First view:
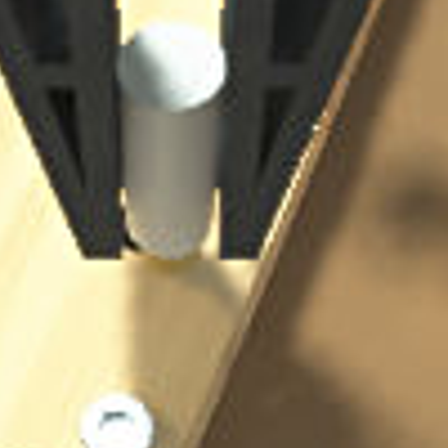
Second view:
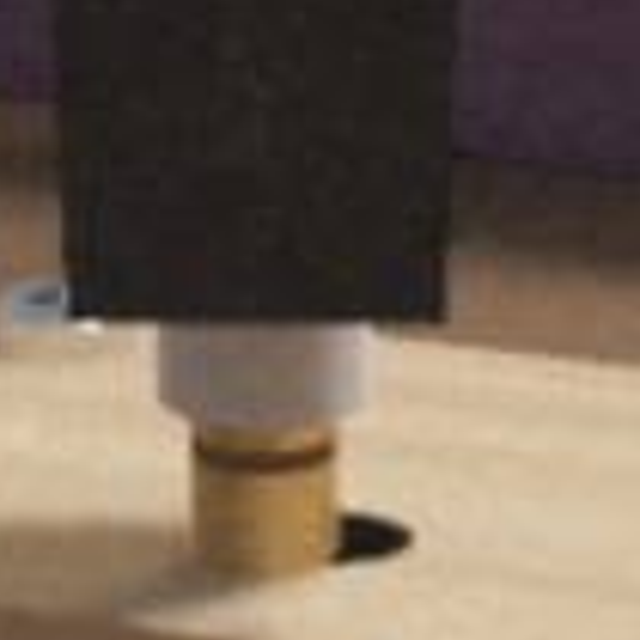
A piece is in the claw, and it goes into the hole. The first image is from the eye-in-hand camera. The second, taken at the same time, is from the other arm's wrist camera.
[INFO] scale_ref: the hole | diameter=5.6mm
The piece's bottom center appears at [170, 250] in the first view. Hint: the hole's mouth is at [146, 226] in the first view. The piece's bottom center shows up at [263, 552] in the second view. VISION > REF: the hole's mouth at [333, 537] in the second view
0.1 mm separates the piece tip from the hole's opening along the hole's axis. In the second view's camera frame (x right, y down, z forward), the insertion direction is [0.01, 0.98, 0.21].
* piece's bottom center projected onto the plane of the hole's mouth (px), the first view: [170, 250]

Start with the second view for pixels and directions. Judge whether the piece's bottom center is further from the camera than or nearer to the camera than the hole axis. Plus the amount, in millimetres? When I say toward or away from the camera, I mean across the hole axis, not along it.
2.1 mm nearer

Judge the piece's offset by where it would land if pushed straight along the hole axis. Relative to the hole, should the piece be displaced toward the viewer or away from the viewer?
Away from the viewer
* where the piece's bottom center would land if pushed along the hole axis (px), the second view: [263, 556]
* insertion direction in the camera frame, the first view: [0.00, 0.45, 0.89]
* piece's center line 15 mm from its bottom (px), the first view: [170, 161]
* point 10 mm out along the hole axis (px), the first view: [145, 168]
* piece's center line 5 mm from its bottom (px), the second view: [263, 415]
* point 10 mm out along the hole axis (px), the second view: [334, 264]
